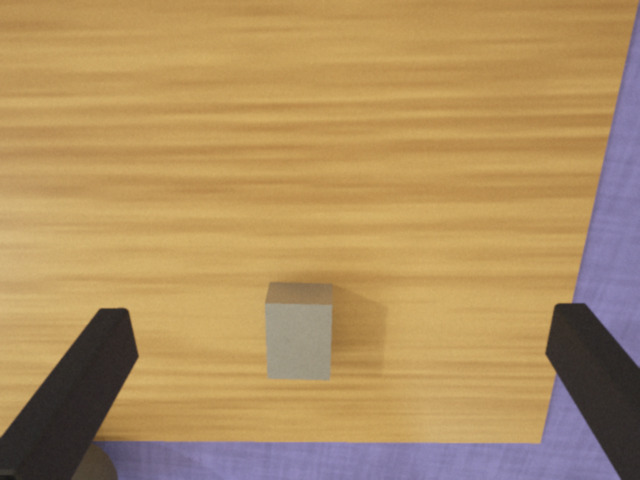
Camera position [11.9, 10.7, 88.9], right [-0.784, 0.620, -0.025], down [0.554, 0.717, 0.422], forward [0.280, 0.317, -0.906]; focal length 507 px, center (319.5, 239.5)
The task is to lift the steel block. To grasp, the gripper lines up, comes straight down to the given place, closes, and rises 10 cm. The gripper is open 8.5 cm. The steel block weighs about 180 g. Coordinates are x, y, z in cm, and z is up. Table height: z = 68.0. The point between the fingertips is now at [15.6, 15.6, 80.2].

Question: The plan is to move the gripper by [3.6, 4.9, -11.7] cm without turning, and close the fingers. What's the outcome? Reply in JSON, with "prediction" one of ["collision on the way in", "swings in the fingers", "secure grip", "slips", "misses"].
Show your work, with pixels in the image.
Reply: Open fingertips: [248, 293] and [431, 291]
Their height above the table: 0.6 cm
Way in: clear.
The fingers overlap it by 1.3 cm from their tips.
They meet a corner or a slope.
That's too steep for friction to hold.
Answer: {"prediction": "slips"}

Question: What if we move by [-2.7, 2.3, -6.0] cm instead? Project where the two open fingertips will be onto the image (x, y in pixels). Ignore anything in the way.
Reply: [316, 225] and [589, 221]

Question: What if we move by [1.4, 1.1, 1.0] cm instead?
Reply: [112, 432] and [530, 431]

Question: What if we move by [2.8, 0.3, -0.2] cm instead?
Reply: [65, 396] and [437, 394]

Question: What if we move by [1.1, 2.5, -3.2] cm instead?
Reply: [213, 345] and [514, 342]
